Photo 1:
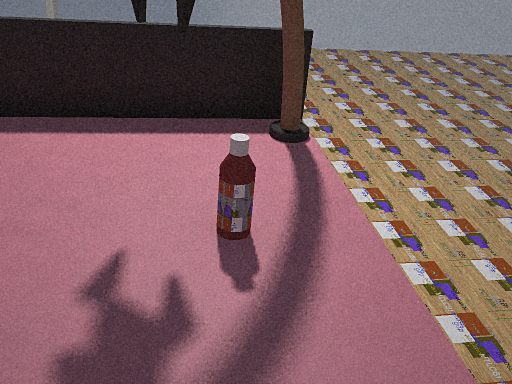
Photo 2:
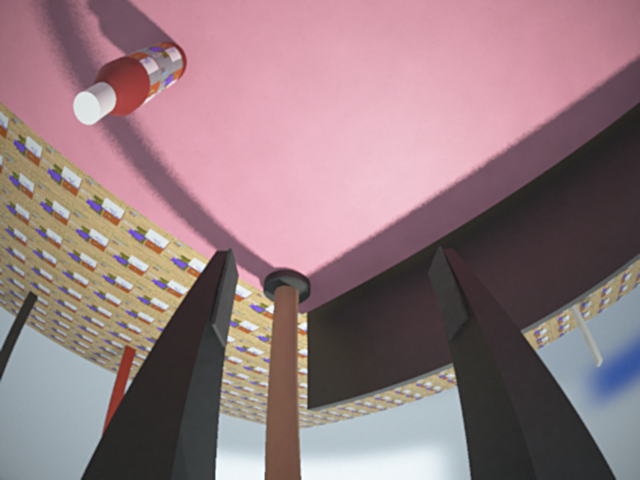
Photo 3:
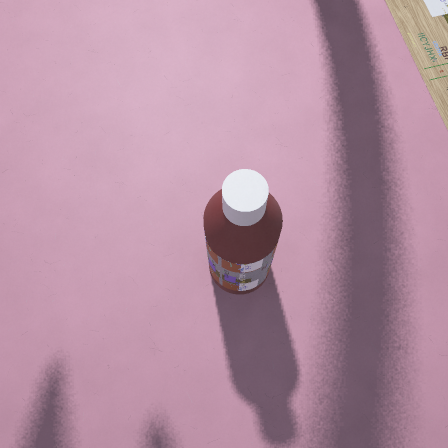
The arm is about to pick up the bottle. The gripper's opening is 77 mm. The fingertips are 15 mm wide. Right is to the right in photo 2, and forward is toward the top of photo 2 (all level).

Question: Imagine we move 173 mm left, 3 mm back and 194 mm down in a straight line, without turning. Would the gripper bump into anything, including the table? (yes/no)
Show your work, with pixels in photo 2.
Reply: Path of the gripper's tip: (337, 261) to (148, 120)
Height above the table: 282 mm to 88 mm
Nothing is in the way.
Answer: no
